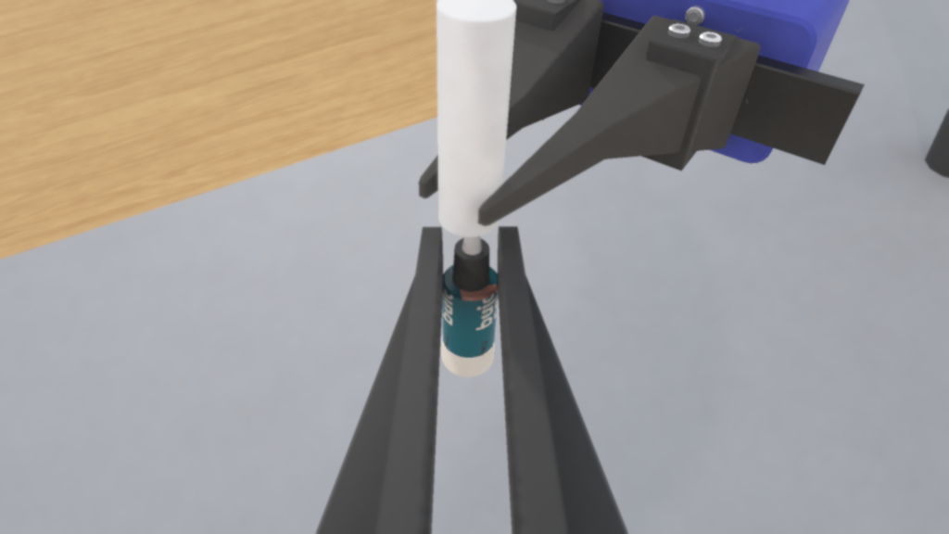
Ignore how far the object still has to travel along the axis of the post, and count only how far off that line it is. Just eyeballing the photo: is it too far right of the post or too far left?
It's too far left.
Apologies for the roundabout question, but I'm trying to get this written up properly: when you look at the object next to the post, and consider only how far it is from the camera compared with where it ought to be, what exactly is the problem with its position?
It's too close to the camera
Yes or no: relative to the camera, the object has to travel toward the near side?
No
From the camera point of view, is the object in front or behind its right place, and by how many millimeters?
In front, 2 mm
